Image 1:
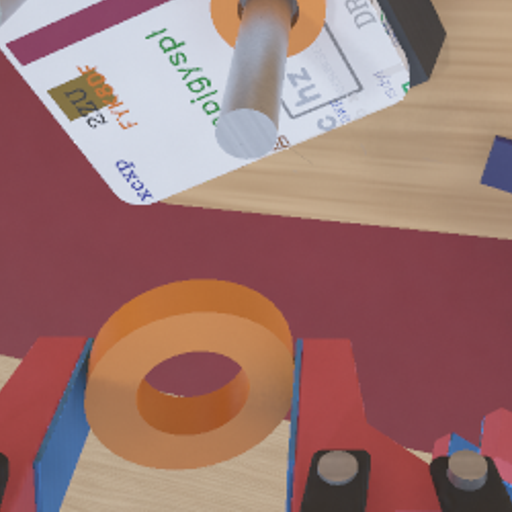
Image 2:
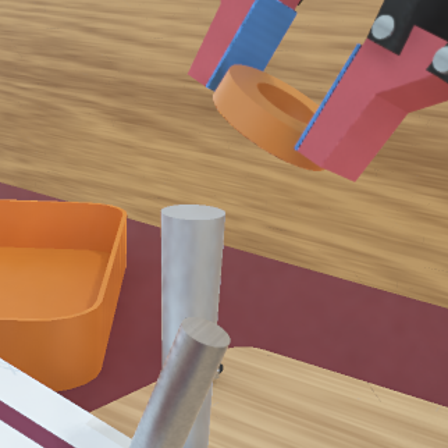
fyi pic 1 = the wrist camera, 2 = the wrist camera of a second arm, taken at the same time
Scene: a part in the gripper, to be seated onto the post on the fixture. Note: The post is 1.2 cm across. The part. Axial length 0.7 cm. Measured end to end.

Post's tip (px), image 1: (246, 134)
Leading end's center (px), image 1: (193, 357)
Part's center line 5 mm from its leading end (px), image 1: (193, 383)
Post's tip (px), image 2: (205, 331)
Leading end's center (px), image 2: (270, 130)
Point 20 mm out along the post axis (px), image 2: (238, 257)
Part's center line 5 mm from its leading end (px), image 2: (283, 111)
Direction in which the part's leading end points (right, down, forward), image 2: [-0.49, 0.78, 0.39]
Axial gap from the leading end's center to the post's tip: 49.8 mm
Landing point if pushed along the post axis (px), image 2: (187, 326)
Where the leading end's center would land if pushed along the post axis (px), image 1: (233, 150)
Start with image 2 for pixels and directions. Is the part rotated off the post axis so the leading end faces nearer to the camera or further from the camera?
Further
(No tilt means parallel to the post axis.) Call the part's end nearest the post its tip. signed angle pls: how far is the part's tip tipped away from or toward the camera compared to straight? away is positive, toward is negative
+2°
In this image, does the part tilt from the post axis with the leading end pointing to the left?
Yes
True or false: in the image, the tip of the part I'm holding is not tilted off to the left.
False
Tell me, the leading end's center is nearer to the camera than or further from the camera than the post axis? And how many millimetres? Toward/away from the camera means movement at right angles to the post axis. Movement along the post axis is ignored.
Nearer, 1.4 mm
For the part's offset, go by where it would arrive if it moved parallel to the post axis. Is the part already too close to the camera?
Yes
